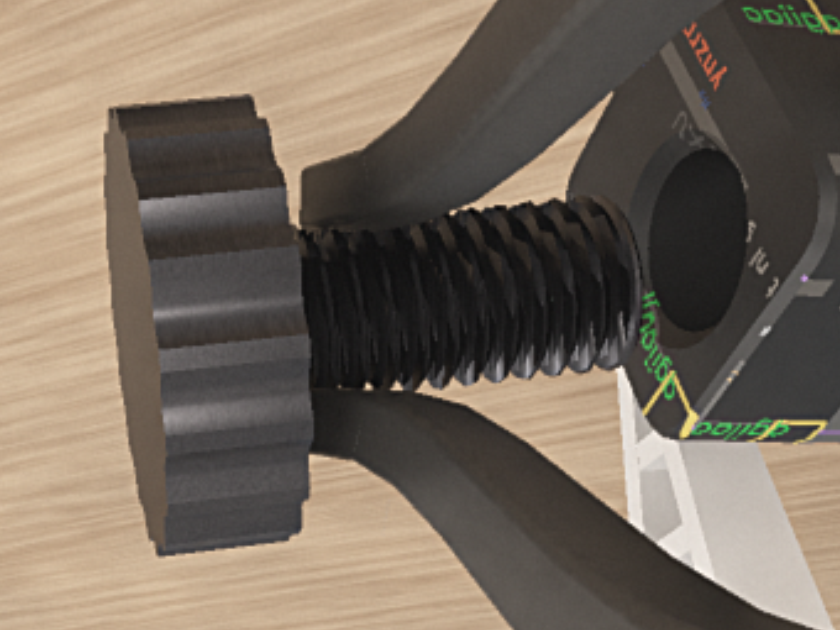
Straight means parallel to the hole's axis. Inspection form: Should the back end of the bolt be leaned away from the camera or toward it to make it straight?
The back end should be leaned 7° toward the camera.
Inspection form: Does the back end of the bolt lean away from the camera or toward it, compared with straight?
The back end leans 7° away from the camera.
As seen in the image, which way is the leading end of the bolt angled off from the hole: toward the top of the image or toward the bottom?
top
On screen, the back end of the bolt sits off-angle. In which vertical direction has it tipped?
Down
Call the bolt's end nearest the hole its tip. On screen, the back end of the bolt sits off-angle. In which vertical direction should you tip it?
Up
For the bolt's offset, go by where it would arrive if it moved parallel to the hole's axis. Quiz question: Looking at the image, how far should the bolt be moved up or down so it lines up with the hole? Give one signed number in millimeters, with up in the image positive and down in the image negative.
+5.1 mm
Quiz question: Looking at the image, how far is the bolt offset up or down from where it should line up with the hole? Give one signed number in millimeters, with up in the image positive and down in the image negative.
-5.1 mm
